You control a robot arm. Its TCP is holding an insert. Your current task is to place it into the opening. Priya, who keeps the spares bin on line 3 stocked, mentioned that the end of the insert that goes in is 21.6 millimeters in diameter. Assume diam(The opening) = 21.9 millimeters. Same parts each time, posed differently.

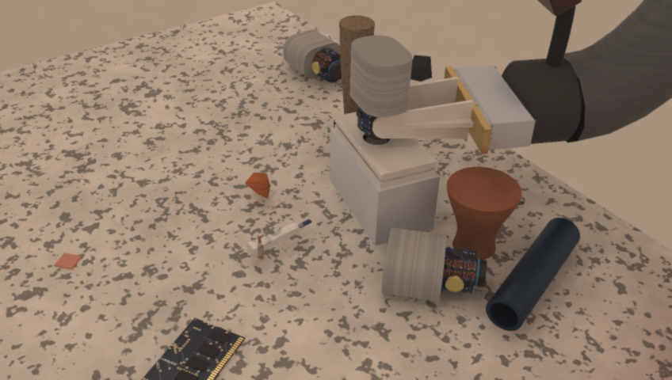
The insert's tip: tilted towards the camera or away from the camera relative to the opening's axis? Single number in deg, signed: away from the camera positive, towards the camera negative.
0
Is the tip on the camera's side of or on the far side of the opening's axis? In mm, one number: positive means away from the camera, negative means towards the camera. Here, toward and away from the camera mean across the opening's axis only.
0.0

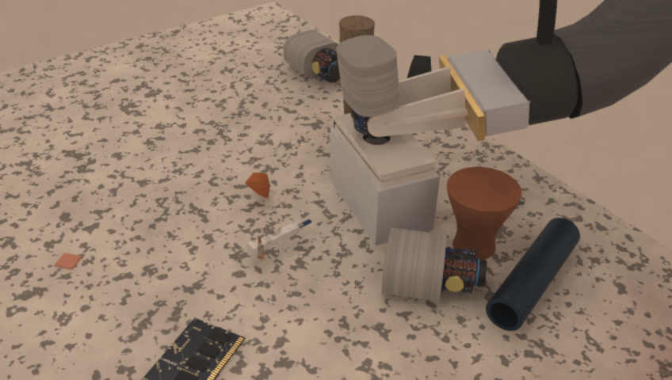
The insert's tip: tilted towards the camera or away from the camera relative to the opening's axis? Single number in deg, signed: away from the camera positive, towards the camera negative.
1
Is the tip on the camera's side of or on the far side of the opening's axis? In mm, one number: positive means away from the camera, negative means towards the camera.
4.1
